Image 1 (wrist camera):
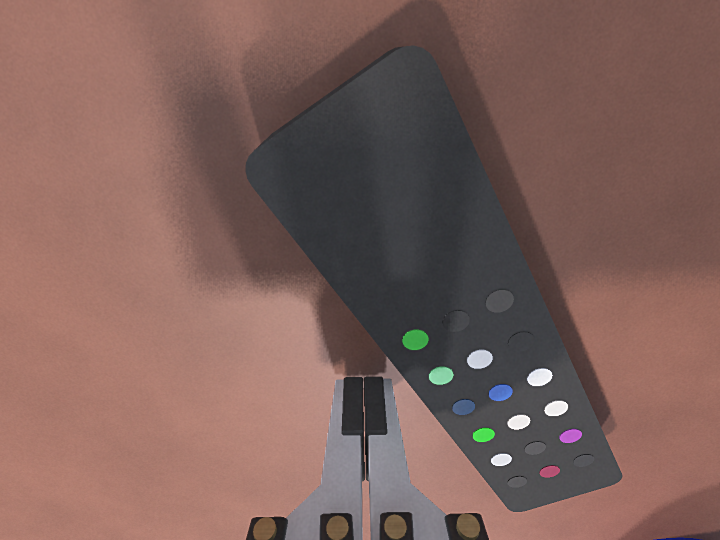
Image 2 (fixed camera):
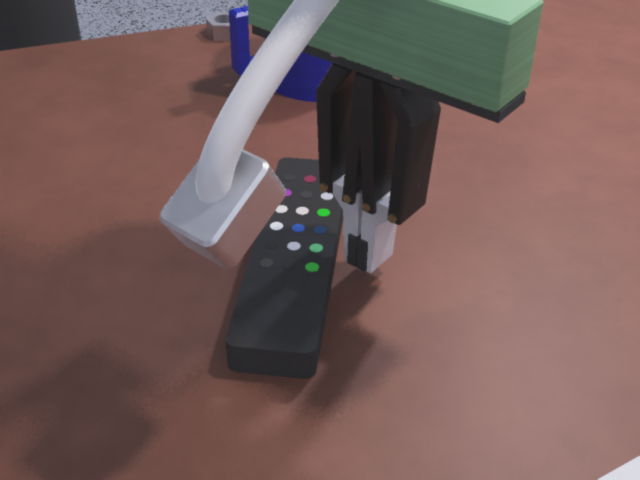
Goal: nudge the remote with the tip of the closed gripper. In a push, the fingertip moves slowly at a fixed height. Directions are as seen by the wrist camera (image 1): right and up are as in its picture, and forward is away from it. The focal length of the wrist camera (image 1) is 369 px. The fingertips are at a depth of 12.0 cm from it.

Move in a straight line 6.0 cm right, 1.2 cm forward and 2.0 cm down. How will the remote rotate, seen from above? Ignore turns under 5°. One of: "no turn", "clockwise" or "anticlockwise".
anticlockwise
